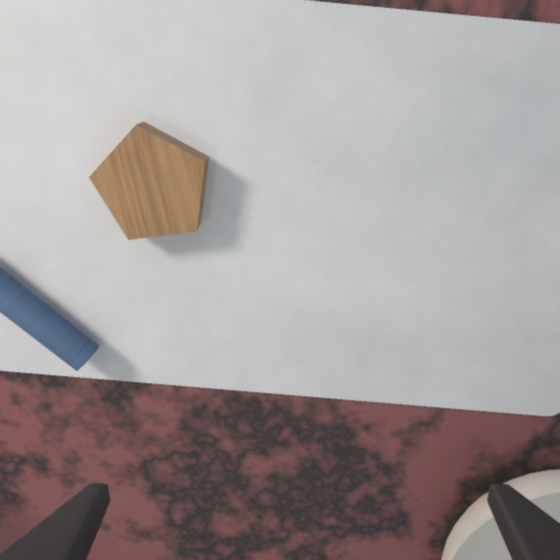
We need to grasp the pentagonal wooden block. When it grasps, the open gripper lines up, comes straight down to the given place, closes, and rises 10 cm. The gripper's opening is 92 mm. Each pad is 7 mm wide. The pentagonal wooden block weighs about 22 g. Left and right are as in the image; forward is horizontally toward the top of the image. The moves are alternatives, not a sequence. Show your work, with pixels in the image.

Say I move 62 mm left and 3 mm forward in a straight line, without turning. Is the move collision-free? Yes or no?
Path of the gripper's tip: (296, 492) to (41, 479)
Height above the table: 184 mm to 184 mm
Nothing is in the way.
Answer: Yes

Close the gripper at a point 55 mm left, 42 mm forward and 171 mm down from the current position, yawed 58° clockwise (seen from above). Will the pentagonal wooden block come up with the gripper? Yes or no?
Open fingertips: (132, 93) and (239, 242)
Their height above the table: 12 mm
Way in: clear.
The fingers overlap it by 2 mm from their tips.
They meet a corner or a slope.
That's too steep for friction to hold.
Answer: No

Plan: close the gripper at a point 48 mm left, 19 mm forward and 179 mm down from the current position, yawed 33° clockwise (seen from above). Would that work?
Open fingertips: (132, 167) and (279, 253)
Their height above the table: 5 mm
Way in: a finger hits the pentagonal wooden block at (127, 165).
Answer: No

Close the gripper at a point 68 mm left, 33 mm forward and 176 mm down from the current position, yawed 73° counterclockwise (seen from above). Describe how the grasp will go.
Open fingertips: (153, 264) and (185, 99)
Their height above the table: 8 mm
Way in: clear.
The fingers overlap it by 7 mm from their tips.
Width at the pads: 51 mm
Once gripped, the pads press on it about 20° from head-on.
Weight: about 22 g
Center of mass: (154, 185), 8 mm horizontally from the middle of where it's gripped
The pads can hold that.
Answer: It's held firmly, and lifts cleanly.

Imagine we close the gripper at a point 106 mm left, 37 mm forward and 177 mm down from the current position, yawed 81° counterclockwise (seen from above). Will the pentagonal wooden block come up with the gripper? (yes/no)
Open fingertips: (98, 257) and (96, 87)
Their height above the table: 6 mm
Way in: clear.
The fingers overlap it by 9 mm from their tips.
They meet a corner or a slope.
That's too steep for friction to hold.
Answer: no
